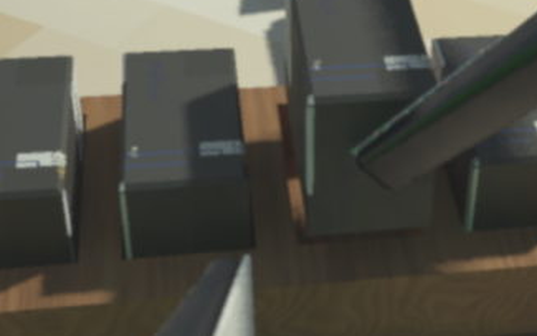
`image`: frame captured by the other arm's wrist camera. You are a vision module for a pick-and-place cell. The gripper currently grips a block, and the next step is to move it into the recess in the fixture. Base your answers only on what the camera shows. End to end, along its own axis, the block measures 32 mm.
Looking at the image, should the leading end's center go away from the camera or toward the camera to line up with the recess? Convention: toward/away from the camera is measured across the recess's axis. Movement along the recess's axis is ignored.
Away
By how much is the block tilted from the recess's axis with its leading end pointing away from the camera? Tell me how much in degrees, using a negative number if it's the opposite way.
1
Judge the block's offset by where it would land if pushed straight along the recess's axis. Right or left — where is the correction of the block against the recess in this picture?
Left
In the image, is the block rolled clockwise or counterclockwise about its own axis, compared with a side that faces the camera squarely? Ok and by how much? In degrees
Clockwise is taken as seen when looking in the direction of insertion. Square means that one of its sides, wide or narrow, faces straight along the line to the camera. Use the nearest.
Counterclockwise, 9 deg
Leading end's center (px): (353, 159)
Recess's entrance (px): (346, 165)
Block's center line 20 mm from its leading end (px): (356, 77)
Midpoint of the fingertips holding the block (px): (352, 92)
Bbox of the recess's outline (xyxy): [276, 97, 425, 245]
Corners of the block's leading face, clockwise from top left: (290, 99), (388, 93), (423, 226), (312, 235)
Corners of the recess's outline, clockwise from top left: (276, 103), (387, 97), (425, 235), (297, 245)
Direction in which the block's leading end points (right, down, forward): [-0.08, 0.79, 0.61]
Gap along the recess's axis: 7.3 mm
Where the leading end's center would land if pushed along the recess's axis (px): (352, 187)
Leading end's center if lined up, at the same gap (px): (347, 137)
